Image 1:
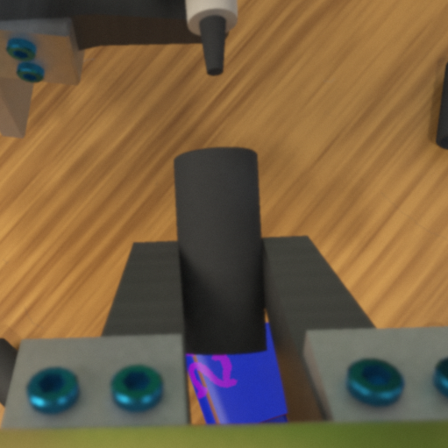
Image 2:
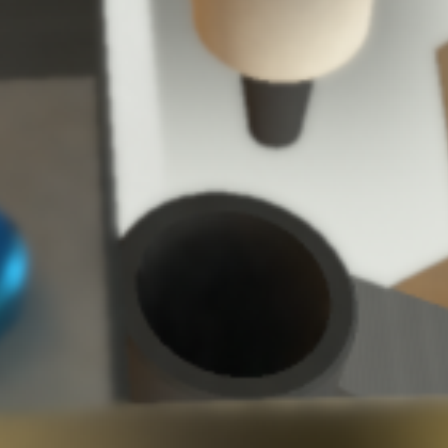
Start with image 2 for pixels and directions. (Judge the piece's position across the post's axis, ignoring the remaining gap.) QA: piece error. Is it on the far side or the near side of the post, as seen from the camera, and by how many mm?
Near side, 0.6 mm

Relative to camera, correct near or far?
Far

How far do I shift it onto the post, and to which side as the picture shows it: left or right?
1.6 mm to the right

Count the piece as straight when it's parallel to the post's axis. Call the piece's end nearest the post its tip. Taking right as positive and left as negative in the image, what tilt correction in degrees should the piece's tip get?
-8°

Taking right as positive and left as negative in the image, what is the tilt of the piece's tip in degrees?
8°

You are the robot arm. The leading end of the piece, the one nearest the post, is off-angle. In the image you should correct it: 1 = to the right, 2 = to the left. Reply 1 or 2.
2
